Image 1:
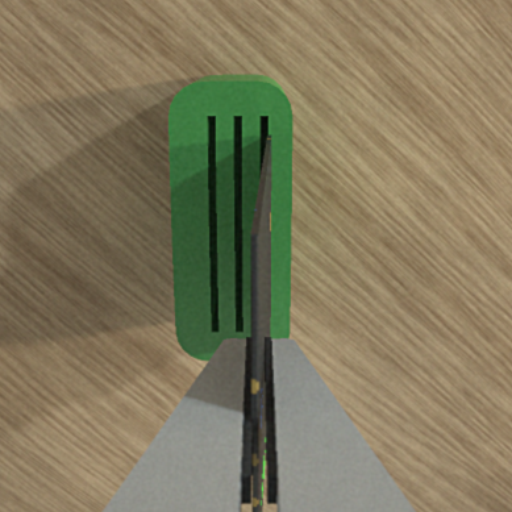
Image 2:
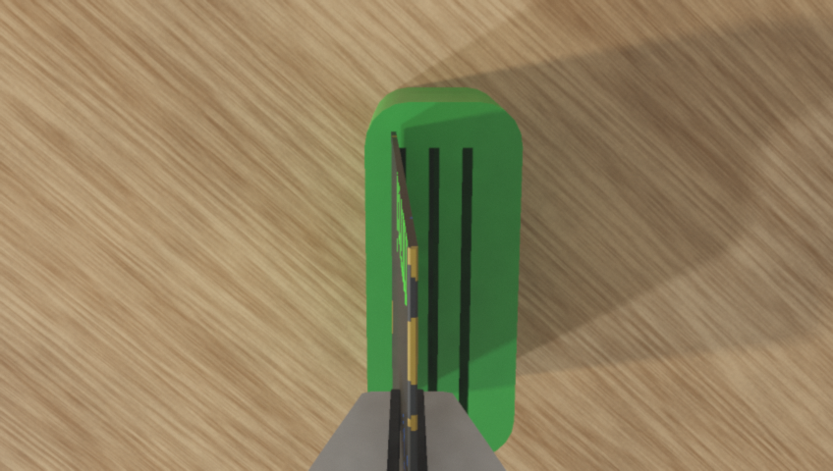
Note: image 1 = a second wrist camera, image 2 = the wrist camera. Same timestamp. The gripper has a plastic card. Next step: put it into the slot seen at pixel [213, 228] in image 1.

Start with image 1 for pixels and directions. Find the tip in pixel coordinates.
(269, 244)
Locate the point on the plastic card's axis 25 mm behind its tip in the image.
(266, 279)
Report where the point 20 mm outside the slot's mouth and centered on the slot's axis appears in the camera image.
(207, 253)
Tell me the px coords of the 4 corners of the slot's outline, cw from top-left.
(207, 117), (215, 117), (219, 330), (211, 330)
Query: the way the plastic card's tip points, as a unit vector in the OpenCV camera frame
[0.04, -0.25, 0.97]
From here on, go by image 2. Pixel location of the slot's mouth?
(465, 289)
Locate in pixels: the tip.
(394, 272)
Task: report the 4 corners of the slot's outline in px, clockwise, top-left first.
(462, 149), (473, 149), (468, 418), (458, 418)
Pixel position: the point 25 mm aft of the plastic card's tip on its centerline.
(397, 314)
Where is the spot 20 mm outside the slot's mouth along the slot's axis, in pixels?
(473, 324)
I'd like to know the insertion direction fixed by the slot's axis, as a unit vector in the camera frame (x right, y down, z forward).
[0.00, -0.24, 0.97]
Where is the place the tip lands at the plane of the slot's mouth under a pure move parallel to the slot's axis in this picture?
(394, 270)
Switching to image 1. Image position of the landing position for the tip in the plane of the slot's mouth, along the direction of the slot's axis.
(269, 243)
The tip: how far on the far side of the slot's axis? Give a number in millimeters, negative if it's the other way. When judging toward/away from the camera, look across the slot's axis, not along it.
+2
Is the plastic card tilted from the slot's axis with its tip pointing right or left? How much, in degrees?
2.0 deg right
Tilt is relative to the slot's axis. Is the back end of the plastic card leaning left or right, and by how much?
Left, 2.0°
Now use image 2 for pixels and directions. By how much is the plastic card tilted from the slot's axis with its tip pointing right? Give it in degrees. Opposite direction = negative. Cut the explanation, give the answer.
-2.0
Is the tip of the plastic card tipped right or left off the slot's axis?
Left
